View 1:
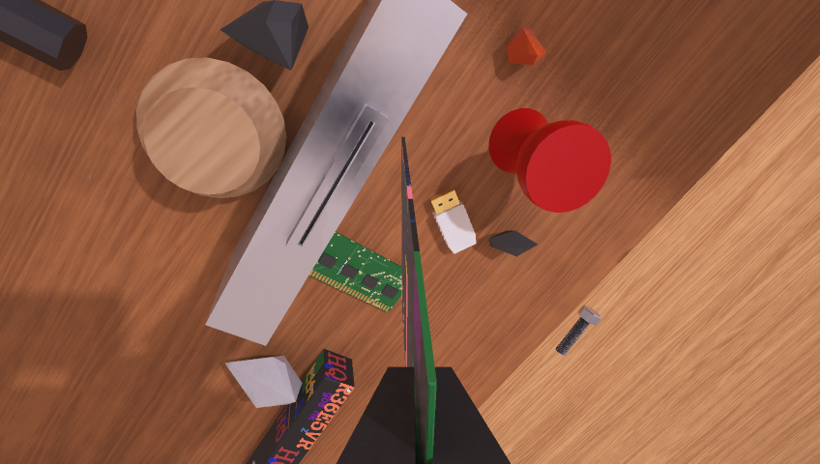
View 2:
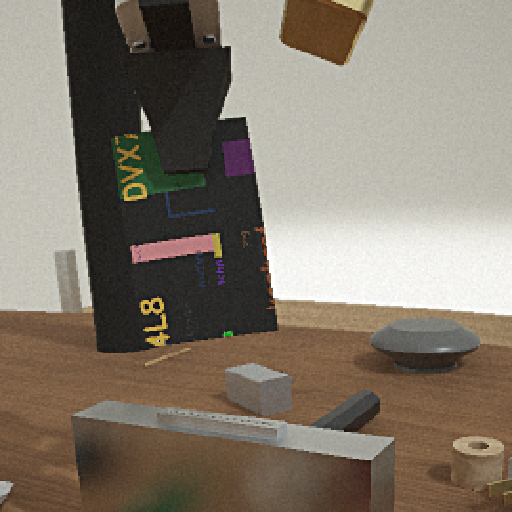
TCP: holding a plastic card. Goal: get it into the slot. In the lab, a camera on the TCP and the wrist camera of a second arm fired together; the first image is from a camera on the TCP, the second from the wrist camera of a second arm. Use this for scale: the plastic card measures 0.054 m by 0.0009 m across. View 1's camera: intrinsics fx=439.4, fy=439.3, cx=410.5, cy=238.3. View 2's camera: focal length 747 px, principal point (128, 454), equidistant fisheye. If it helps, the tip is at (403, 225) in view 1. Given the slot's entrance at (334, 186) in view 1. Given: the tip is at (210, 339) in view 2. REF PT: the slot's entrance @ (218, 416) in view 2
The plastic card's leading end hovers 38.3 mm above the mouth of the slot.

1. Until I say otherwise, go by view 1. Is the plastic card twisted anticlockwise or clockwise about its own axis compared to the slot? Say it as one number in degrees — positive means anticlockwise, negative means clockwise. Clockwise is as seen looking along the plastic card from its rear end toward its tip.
33

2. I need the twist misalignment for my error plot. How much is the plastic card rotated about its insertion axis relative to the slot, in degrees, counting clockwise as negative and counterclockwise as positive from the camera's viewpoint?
33°

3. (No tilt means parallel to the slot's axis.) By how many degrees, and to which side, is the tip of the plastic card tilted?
8° to the right

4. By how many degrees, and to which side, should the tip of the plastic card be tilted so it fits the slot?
8° to the left

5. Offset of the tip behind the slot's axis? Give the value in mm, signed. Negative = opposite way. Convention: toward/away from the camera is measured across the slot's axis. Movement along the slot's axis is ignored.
3.9

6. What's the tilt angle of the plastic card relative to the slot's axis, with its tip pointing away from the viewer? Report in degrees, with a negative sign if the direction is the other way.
-2

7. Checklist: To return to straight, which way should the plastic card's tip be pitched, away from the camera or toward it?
The tip should be pitched 2° away from the camera.
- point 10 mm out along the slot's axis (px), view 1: (335, 195)
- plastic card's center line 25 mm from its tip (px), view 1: (406, 271)
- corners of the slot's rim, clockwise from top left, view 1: (369, 124), (372, 125), (303, 243), (300, 241)
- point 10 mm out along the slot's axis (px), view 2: (217, 394)
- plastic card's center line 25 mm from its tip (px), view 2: (201, 276)
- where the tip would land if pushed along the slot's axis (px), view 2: (218, 431)
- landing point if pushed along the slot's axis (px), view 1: (385, 183)
